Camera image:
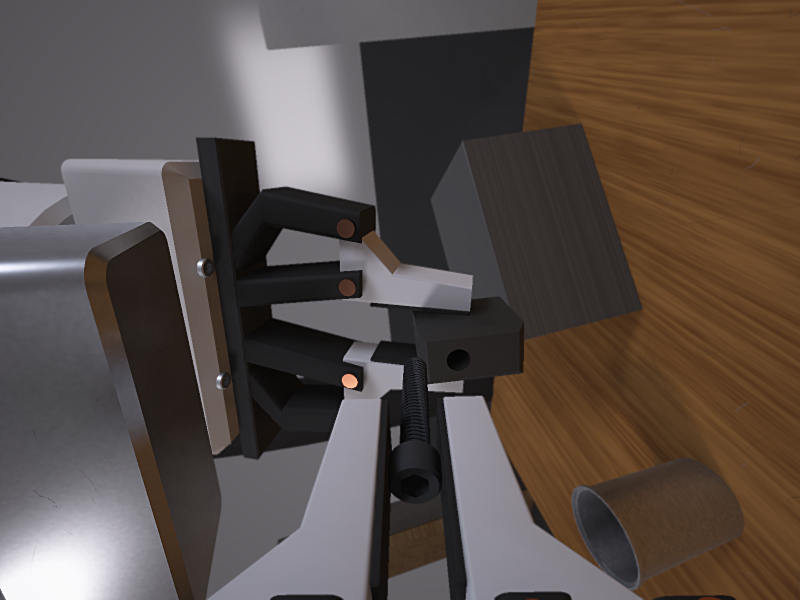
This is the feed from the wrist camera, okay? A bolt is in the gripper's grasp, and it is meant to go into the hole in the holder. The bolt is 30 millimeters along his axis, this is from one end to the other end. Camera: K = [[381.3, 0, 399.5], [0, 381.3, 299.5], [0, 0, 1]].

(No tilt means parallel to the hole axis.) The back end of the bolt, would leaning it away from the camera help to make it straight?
No
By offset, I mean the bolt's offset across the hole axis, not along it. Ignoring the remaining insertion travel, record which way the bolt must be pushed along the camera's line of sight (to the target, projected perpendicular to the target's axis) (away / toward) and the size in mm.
Away, 6.5 mm
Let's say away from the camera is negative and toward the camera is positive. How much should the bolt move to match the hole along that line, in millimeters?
-6.5 mm
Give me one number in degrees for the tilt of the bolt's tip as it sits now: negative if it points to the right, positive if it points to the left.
-6°
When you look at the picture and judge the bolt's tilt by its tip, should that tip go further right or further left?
The tip should go further left.
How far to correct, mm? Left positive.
-9.7 mm
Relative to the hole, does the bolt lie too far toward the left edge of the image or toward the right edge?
It lies too far toward the left edge.
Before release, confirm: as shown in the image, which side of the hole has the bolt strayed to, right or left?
Left
